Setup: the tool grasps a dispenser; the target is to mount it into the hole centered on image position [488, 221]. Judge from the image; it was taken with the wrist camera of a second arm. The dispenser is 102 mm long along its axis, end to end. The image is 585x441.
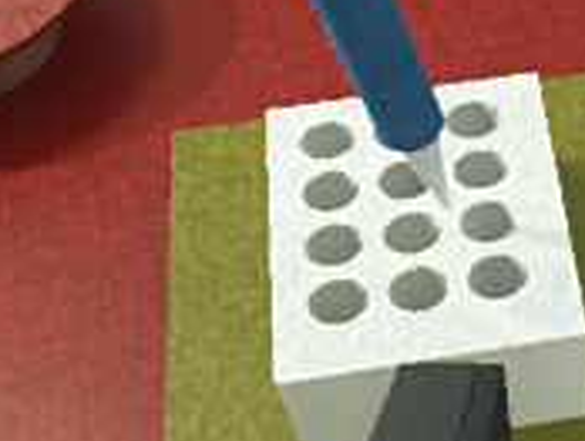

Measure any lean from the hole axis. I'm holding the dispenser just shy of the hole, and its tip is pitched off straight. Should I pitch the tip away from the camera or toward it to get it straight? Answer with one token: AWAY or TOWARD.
TOWARD
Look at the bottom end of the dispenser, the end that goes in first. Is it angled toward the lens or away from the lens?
away
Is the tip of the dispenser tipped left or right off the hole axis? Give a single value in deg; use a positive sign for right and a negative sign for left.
7.7
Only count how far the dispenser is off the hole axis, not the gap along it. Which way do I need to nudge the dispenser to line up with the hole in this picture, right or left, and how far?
Right, 8.2 mm
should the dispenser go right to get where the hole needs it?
yes
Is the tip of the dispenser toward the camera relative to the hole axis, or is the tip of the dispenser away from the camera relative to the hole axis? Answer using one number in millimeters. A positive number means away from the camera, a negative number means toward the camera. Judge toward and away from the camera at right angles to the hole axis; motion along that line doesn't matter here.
2.1
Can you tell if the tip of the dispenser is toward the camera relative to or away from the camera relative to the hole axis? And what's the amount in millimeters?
away, 2.1 mm
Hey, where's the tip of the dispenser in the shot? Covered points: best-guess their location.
[448, 206]
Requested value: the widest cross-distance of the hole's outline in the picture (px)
59 px
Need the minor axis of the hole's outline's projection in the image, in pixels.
42 px
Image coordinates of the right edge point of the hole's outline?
[517, 215]
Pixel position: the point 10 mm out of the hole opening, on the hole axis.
[482, 189]
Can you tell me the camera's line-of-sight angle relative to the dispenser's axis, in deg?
39.7°
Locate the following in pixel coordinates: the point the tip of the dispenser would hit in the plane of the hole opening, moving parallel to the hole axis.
[451, 221]
